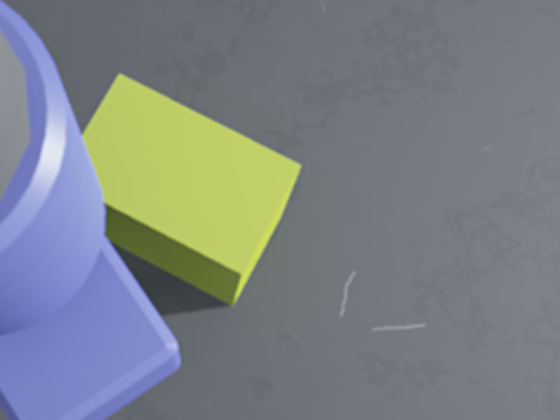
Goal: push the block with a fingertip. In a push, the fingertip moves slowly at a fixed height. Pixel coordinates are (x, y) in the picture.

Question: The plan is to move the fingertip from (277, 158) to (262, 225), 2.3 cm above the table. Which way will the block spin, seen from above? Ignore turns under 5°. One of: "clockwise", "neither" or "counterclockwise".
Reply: clockwise
